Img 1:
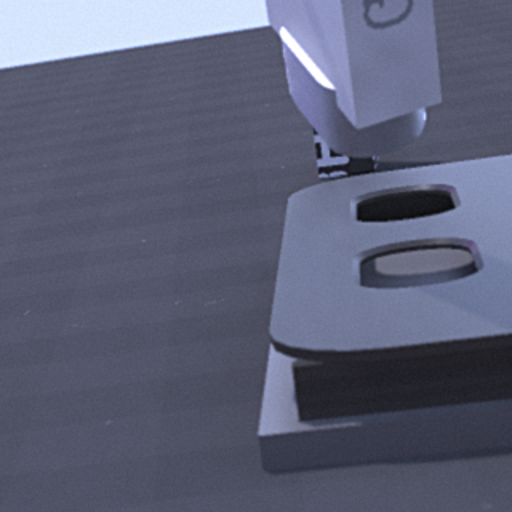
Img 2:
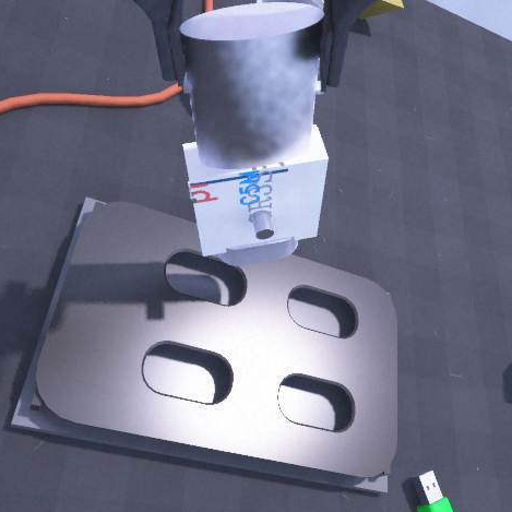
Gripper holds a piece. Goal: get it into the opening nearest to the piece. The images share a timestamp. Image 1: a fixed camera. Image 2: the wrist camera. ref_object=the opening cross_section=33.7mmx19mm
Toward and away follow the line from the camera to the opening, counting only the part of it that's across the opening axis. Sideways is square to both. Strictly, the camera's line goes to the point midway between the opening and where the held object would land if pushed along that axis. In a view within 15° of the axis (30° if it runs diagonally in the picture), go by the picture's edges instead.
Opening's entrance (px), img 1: [416, 261]
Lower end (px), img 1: [356, 111]
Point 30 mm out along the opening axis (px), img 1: [396, 83]
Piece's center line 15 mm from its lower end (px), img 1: [346, 33]
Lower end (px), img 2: [257, 244]
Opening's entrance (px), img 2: [206, 277]
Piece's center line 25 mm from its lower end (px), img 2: [256, 207]
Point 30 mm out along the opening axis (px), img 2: [232, 245]
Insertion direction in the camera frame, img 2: [-0.42, 0.41, 0.81]
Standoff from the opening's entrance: 24.9 mm
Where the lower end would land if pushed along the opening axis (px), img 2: [234, 270]
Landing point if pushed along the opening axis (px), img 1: [373, 253]
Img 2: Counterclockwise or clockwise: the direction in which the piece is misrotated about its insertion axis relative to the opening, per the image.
counterclockwise
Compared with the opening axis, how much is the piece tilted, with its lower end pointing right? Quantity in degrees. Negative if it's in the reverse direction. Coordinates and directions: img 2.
+21
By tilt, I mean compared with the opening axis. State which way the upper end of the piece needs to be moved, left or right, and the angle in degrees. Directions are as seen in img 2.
Right, 21 degrees
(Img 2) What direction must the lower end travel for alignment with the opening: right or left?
Left
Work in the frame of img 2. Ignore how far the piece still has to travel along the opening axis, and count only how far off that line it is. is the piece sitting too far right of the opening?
yes
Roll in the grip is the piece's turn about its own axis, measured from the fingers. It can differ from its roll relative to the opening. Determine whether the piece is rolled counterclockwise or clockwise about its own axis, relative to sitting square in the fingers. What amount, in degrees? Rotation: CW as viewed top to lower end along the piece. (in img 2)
Counterclockwise, 14°
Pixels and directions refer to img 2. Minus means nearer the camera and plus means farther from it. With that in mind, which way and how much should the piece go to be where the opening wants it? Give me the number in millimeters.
-11.1 mm
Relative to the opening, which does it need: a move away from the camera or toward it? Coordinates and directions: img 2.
toward
